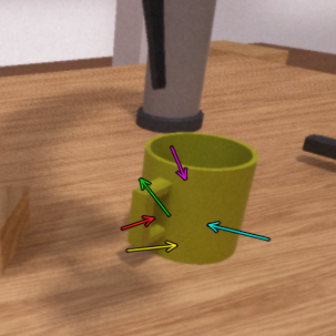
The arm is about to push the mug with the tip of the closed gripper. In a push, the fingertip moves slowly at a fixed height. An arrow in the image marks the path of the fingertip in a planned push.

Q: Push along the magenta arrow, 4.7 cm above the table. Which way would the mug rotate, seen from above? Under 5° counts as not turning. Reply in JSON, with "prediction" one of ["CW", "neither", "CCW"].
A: {"prediction": "neither"}
